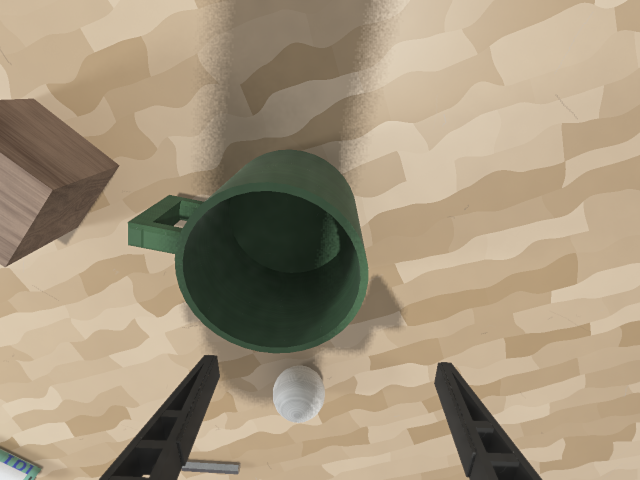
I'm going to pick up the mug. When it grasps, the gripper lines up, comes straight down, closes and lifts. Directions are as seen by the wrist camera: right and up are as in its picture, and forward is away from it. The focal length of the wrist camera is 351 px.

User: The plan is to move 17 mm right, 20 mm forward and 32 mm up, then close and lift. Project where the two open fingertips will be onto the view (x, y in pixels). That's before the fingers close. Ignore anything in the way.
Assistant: (272, 274) and (461, 278)

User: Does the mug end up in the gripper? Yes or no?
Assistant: No
